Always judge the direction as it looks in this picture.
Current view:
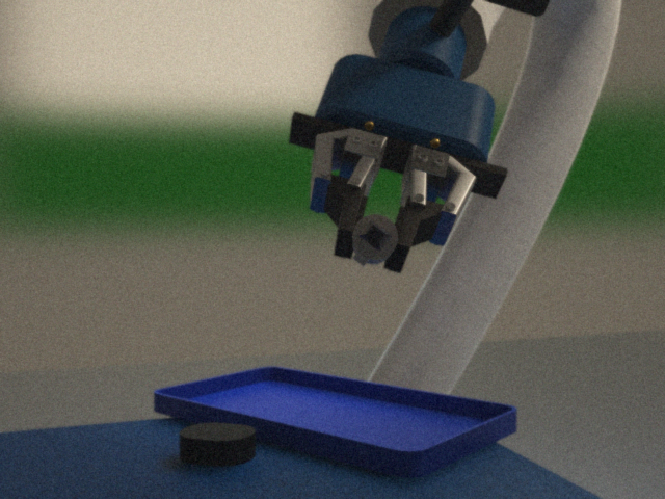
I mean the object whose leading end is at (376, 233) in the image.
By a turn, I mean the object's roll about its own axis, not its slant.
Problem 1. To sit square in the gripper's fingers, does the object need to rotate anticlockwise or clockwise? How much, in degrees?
21° anticlockwise
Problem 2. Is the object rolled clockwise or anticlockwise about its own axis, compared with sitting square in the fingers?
Clockwise
